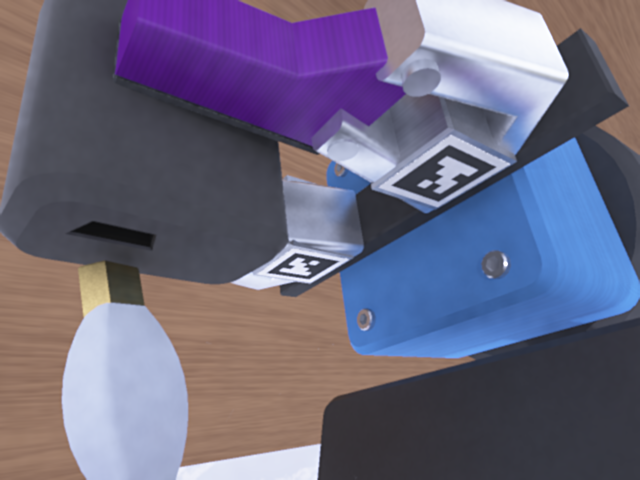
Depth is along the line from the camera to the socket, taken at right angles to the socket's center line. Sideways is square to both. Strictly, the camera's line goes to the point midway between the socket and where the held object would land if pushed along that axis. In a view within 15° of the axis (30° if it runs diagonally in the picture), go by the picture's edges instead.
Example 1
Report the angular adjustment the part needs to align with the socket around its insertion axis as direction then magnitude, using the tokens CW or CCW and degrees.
CCW 28

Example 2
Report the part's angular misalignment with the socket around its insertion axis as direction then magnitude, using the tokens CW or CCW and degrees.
CW 28

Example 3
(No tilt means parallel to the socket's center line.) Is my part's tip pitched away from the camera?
No.

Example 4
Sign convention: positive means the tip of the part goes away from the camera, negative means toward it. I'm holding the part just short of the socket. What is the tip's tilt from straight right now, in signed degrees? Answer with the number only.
-3

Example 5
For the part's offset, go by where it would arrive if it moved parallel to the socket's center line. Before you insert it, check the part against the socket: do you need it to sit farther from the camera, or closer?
Closer

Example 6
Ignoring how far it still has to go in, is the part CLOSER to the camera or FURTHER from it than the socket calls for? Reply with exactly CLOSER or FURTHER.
FURTHER

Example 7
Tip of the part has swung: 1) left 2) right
1

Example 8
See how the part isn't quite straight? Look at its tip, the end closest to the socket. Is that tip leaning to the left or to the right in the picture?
Left
